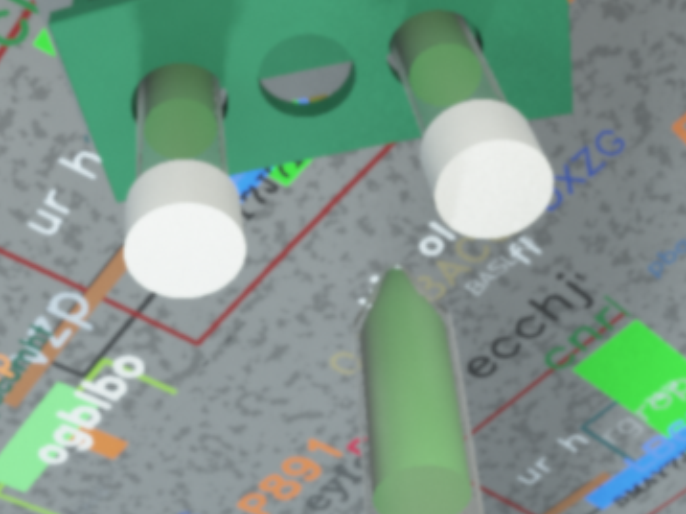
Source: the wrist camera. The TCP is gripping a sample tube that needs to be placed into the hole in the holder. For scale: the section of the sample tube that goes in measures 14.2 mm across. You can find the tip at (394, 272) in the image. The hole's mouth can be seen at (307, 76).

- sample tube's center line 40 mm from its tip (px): (421, 485)
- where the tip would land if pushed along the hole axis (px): (355, 125)
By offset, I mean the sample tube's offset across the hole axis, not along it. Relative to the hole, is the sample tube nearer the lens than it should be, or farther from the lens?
Farther
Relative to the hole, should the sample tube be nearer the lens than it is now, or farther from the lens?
Nearer
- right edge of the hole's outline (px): (354, 65)
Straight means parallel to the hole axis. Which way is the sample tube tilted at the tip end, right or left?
Right
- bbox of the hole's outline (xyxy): [258, 34, 355, 117]
